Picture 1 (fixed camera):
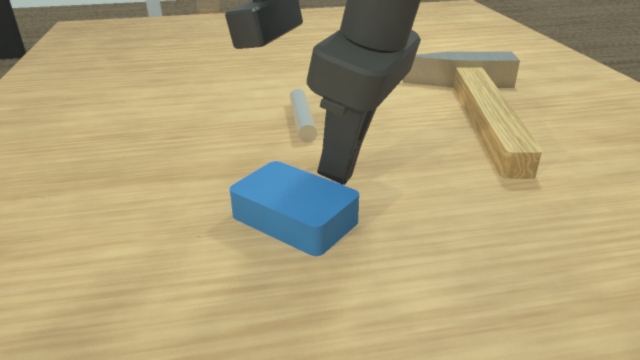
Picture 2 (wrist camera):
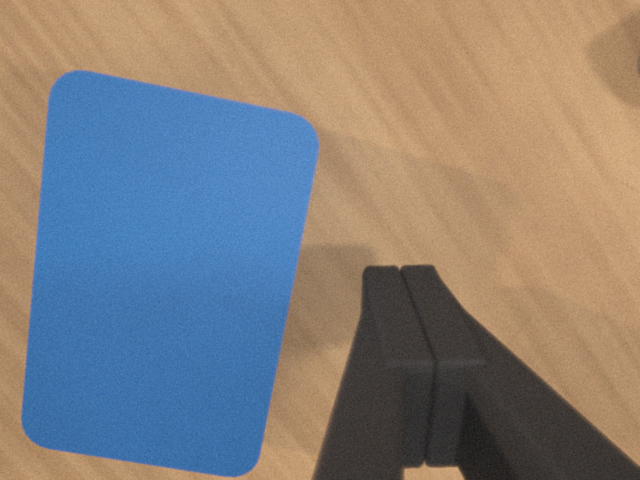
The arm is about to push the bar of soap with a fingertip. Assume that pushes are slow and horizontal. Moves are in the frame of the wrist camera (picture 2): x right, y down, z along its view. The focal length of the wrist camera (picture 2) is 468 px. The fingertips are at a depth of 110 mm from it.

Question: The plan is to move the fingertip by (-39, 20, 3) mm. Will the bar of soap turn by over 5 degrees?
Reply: Yes.

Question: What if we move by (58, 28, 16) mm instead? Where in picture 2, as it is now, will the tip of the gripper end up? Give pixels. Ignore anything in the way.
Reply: (601, 406)
